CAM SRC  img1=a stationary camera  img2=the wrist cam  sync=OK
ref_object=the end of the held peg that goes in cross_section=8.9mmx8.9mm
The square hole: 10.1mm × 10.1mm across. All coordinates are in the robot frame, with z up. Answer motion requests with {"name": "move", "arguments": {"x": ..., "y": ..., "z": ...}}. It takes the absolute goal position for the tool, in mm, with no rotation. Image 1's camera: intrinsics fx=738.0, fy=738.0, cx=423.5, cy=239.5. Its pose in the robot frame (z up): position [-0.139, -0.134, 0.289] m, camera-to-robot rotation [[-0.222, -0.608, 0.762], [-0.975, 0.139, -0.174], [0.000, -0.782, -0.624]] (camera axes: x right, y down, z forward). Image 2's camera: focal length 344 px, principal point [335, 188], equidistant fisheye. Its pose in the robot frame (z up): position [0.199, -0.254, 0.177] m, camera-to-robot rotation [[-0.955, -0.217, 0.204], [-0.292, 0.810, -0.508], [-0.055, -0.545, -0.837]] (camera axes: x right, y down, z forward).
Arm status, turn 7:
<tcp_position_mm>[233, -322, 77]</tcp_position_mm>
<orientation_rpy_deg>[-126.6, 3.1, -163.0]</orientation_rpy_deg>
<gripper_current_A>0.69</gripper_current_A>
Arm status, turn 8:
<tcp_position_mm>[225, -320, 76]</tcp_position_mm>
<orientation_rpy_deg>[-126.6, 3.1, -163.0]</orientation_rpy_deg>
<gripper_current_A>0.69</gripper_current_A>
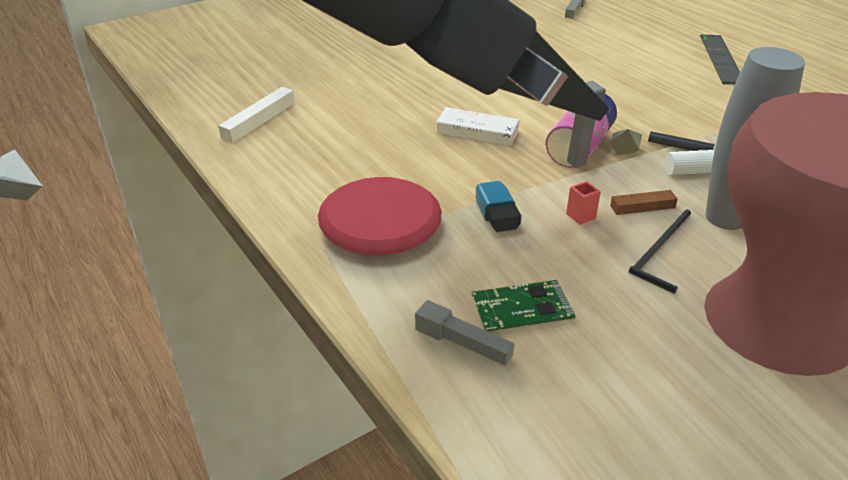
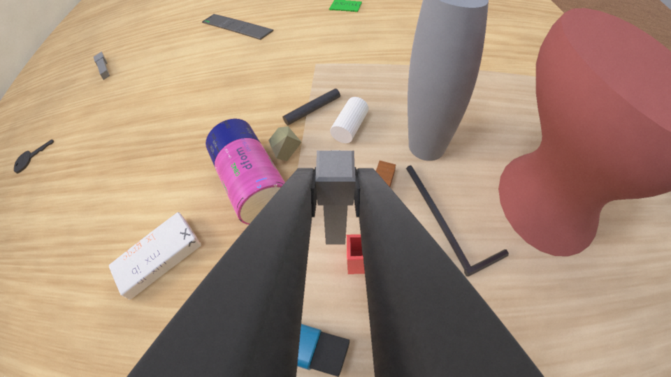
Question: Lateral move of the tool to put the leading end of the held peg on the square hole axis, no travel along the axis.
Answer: {"name": "move", "arguments": {"x": 214, "y": -323, "z": 76}}
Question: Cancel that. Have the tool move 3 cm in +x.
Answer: {"name": "move", "arguments": {"x": 255, "y": -320, "z": 76}}
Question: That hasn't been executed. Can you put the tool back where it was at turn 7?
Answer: {"name": "move", "arguments": {"x": 233, "y": -322, "z": 77}}
